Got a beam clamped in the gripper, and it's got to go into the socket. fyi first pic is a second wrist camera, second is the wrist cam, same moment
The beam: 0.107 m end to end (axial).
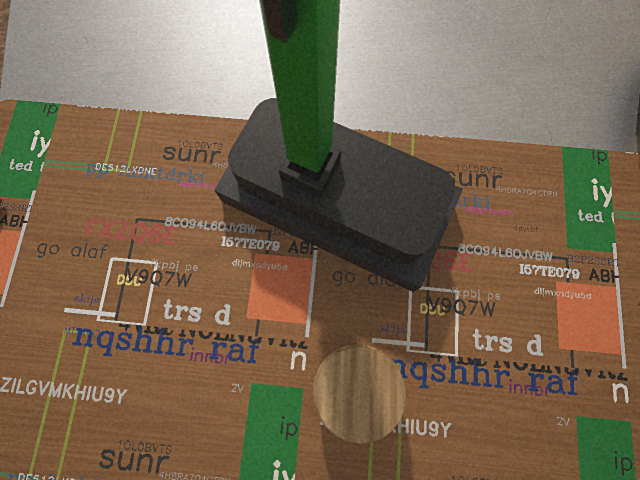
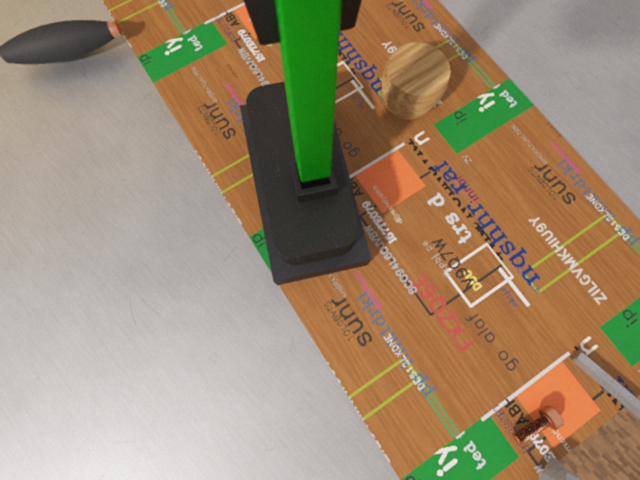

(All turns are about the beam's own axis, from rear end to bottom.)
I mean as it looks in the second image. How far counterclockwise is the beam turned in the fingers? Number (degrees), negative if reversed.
0
